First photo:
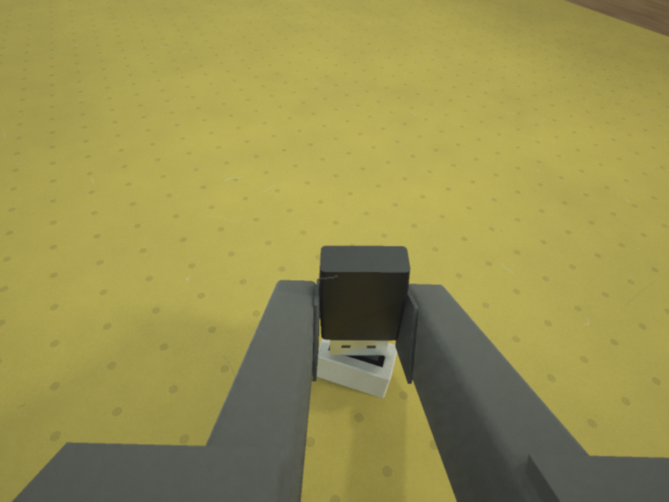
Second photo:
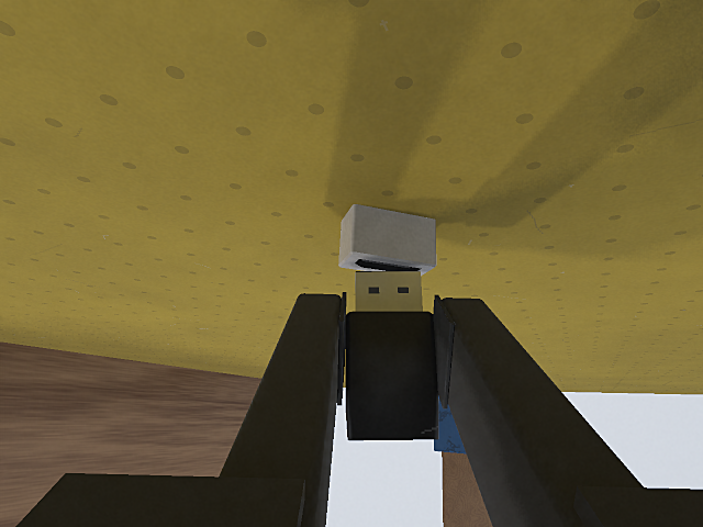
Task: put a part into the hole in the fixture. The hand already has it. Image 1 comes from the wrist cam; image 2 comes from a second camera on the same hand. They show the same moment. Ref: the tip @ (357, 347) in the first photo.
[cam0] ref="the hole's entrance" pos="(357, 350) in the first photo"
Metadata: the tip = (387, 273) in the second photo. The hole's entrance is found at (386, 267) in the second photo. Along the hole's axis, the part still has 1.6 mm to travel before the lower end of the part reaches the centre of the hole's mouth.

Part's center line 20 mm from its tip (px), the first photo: (361, 300)
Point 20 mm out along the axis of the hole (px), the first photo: (366, 305)
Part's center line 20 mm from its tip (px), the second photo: (389, 368)
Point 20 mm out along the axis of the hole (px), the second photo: (384, 360)
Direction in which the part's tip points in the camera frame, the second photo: [-0.01, -0.95, 0.32]
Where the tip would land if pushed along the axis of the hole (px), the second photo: (387, 267)
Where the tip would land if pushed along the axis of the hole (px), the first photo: (357, 350)
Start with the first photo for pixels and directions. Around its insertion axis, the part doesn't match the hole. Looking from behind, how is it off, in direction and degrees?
Counter-clockwise by 17°
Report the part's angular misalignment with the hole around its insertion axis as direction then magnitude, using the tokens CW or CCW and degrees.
CCW 17
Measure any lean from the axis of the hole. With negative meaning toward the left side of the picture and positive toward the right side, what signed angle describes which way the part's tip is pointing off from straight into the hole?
+3°
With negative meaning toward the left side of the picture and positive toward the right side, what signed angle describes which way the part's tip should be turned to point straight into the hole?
-3°
